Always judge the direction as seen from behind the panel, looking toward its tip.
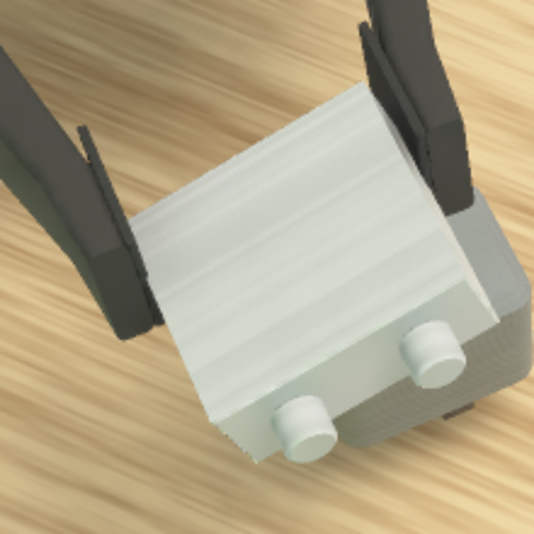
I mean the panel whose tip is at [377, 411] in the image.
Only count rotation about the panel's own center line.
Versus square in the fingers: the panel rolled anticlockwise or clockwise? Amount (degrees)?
clockwise, 16°
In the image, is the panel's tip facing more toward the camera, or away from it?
toward
